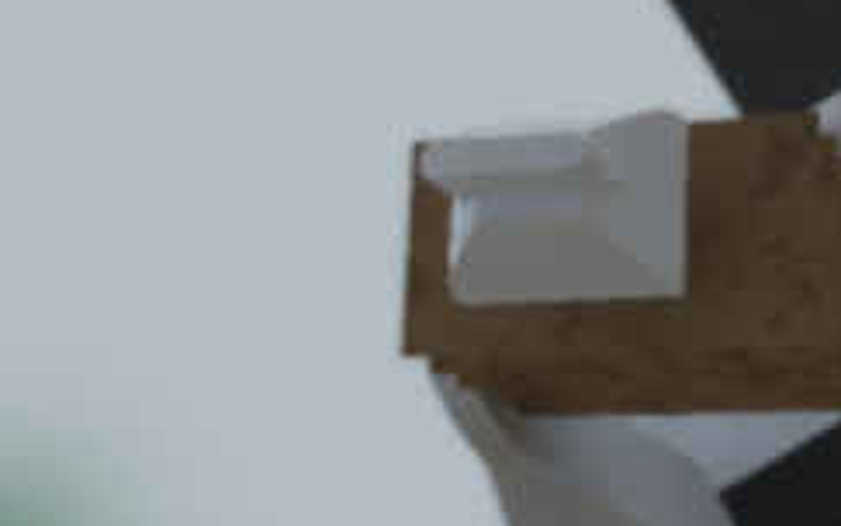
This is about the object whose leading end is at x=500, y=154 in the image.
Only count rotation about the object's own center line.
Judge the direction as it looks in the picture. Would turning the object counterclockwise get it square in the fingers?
yes

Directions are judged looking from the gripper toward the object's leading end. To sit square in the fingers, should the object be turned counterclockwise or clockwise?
clockwise
